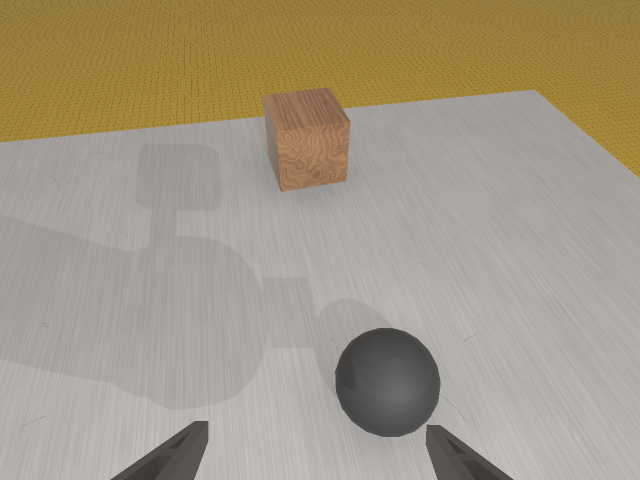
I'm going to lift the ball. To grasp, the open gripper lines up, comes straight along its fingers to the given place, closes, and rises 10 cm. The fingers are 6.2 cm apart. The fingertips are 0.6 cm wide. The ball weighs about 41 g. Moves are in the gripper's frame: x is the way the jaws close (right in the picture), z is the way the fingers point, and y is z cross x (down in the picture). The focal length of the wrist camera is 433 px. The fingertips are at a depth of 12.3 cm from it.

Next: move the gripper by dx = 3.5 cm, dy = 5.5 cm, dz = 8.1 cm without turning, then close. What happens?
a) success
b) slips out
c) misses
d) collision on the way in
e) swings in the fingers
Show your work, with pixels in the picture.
Open fingertips: (324, 448) and (452, 450)
Their height above the table: 0.4 cm
Way in: clear.
Between the pads: nothing. They close 0.5 cm to the side of it.
Answer: c
